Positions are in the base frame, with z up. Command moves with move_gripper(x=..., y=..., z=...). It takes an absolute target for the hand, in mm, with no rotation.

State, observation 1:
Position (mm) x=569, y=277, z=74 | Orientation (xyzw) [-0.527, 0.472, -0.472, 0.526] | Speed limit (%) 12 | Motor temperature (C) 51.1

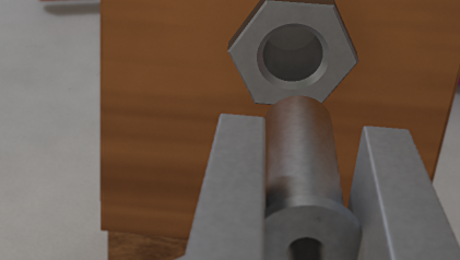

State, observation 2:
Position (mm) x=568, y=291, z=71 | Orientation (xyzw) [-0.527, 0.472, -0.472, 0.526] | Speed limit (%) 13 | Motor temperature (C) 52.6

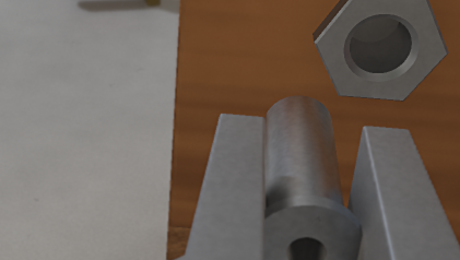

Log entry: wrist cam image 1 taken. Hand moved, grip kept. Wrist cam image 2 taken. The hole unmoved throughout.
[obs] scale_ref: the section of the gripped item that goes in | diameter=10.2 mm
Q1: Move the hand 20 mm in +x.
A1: move_gripper(x=588, y=291, z=71)

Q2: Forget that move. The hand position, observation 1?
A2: x=569, y=277, z=74

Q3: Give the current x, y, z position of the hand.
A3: x=568, y=291, z=71
